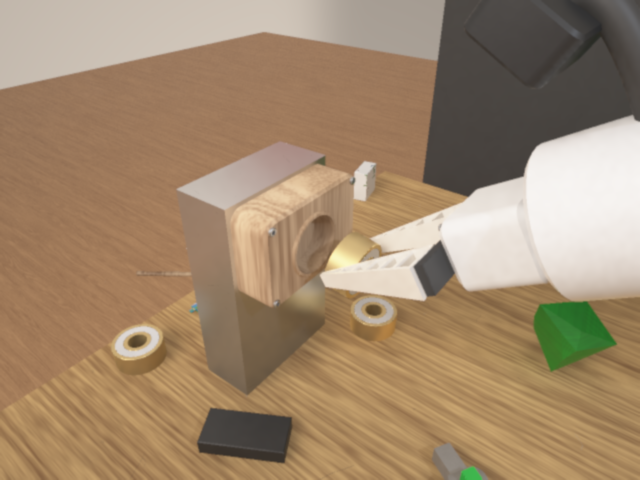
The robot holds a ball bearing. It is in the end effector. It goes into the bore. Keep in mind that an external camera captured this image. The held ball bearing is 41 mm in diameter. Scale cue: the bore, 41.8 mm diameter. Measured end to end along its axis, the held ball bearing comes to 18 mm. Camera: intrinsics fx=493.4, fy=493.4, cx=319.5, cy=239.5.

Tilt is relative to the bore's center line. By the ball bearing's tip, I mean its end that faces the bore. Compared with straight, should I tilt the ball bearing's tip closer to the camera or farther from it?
Farther from the camera.
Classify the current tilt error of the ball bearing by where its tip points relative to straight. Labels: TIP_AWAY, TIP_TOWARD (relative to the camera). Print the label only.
TIP_TOWARD
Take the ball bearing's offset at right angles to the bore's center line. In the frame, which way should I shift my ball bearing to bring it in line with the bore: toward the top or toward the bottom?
top
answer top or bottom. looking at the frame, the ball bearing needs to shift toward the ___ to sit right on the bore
top
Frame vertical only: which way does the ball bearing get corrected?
Toward the top
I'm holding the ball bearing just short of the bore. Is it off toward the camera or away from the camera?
It's off away from the camera.
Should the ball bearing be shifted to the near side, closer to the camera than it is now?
Yes
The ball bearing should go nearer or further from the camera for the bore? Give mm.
Nearer, 13.5 mm.
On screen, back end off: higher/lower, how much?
Lower, 8°
